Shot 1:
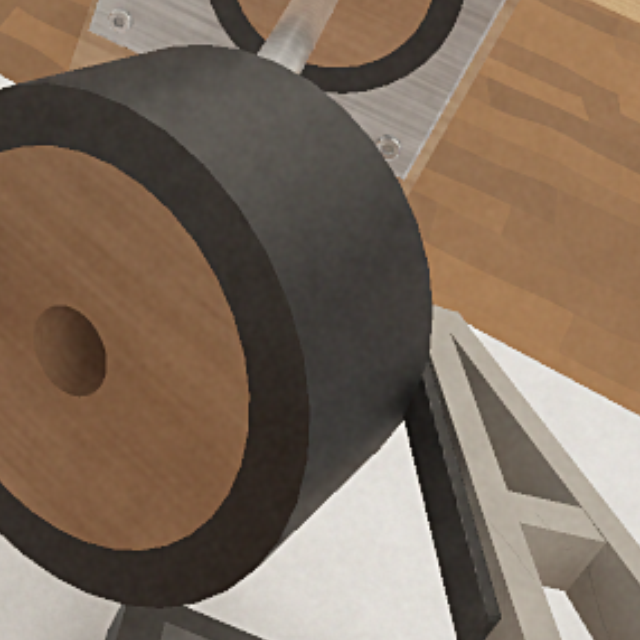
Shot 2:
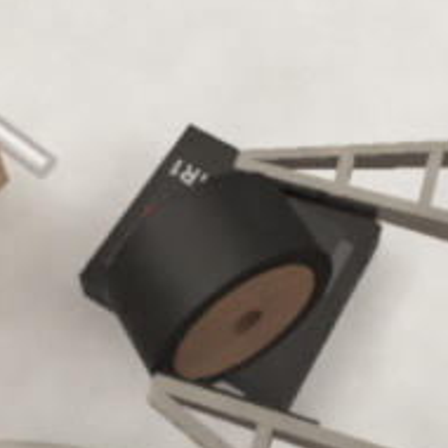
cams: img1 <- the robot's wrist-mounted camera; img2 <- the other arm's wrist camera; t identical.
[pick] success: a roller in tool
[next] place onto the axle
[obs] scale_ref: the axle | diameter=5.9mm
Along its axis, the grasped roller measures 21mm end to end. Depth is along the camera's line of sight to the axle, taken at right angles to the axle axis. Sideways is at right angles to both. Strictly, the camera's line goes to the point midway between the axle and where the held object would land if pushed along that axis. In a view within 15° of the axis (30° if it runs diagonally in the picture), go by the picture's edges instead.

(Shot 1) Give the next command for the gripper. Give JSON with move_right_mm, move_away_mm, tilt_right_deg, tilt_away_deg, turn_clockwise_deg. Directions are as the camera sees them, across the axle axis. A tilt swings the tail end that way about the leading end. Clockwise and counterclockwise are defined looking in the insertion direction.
{"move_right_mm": -4.6, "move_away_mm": 3.3, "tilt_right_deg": 21, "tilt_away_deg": 4, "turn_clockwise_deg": 0}

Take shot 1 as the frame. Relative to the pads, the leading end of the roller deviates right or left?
right
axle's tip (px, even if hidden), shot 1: (257, 102)
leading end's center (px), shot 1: (220, 269)
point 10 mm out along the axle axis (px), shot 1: (235, 140)
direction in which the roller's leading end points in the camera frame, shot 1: [0.58, -0.20, 0.79]
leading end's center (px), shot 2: (192, 239)
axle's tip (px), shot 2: (47, 167)
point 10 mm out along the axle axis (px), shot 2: (81, 192)
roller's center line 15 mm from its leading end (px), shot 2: (230, 298)
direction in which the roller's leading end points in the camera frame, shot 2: [-0.54, -0.60, 0.60]
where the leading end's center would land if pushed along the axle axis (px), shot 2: (61, 144)
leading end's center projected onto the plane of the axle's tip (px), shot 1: (304, 98)
